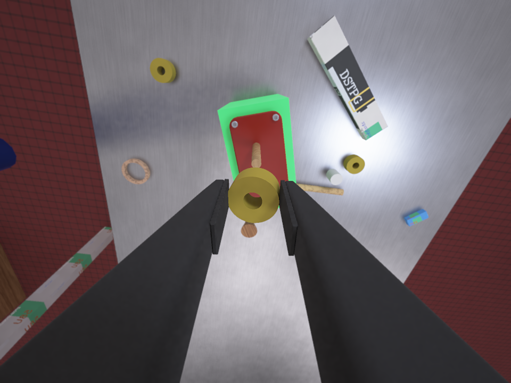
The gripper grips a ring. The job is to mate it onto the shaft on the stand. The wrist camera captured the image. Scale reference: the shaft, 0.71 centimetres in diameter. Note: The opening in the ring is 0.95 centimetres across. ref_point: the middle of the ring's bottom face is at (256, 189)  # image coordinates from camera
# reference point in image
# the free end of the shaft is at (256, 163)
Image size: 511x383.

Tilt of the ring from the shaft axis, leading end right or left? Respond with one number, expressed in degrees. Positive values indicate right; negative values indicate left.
8

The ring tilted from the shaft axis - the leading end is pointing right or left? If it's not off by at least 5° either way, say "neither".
Right

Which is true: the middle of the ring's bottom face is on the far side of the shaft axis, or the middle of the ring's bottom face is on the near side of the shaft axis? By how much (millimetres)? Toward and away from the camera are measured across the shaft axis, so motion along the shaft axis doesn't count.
1.1 mm to the far side
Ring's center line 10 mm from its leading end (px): (253, 198)
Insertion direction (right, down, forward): [0.00, -0.44, 0.90]
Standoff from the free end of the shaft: 40.2 mm
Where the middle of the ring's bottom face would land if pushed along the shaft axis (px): (256, 165)
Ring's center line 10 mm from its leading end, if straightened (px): (256, 198)
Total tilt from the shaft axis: 8°
